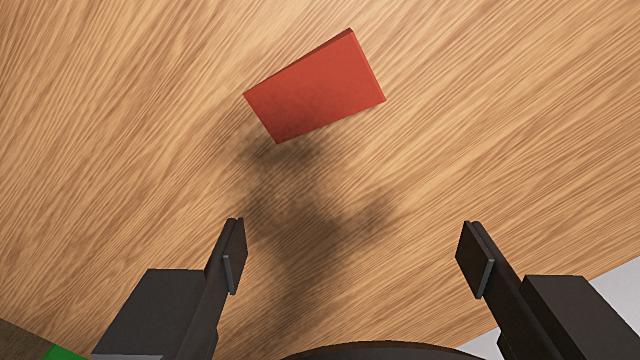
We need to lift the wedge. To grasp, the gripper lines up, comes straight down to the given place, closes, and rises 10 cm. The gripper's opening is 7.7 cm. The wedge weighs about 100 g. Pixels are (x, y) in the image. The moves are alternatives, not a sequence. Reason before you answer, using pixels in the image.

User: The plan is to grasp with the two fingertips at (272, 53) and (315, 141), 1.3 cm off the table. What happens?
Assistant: Way in: clear.
The fingers overlap it by 0.9 cm from their tips.
Width at the pads: 5.2 cm
Once gripped, the pads press on it about 5° from head-on.
Weight: about 100 g
Center of mass: (325, 85), 2.6 cm horizontally from the middle of where it's gripped
The pads can hold that.
Answer: It's held firmly, and lifts cleanly.

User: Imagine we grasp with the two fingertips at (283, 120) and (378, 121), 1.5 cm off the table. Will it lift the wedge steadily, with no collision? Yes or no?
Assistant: Way in: clear.
The fingers overlap it by 1.4 cm from their tips.
They meet a corner or a slope.
That's too steep for friction to hold.
Answer: No

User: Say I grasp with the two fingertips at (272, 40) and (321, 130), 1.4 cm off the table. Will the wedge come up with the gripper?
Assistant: Way in: clear.
The fingers overlap it by 0.9 cm from their tips.
Width at the pads: 5.1 cm
Once gripped, the pads press on it head-on.
Weight: about 100 g
Center of mass: (325, 85), 1.9 cm horizontally from the middle of where it's gripped
The pads can hold that.
Answer: Yes.

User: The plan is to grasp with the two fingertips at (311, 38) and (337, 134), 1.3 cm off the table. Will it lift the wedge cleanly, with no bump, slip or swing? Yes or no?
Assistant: Way in: clear.
The fingers overlap it by 2.0 cm from their tips.
Width at the pads: 5.6 cm
Once gripped, the pads press on it about 15° from head-on.
Weight: about 100 g
Center of mass: (325, 85), 0.1 cm horizontally from the middle of where it's gripped
The pads can hold that.
Answer: Yes
